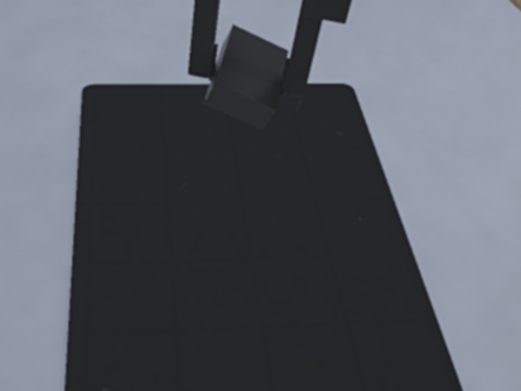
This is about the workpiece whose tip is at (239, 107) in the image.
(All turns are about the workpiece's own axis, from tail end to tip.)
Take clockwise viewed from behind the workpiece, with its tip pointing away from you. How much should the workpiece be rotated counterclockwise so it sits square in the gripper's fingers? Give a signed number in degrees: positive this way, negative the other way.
-17
